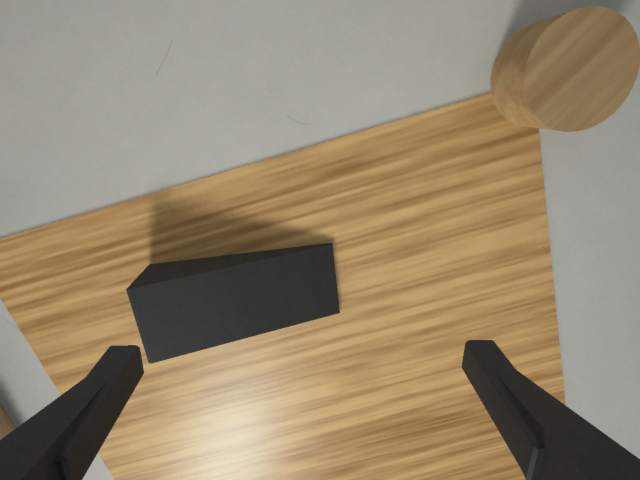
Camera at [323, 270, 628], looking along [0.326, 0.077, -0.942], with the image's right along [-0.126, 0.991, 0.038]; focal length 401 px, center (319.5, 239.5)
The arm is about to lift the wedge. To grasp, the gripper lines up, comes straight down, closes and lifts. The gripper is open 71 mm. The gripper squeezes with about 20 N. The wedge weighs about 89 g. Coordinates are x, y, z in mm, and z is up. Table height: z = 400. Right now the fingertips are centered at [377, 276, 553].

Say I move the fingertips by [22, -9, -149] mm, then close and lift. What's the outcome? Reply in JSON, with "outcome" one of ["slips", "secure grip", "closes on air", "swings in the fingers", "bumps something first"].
{"outcome": "closes on air"}

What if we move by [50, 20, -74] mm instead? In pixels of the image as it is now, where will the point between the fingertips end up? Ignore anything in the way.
[335, 354]

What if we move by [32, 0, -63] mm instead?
[295, 328]

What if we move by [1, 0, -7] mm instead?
[304, 342]

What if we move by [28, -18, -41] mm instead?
[242, 346]

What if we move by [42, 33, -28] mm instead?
[390, 421]

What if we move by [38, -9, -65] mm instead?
[272, 335]

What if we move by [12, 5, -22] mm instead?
[317, 345]
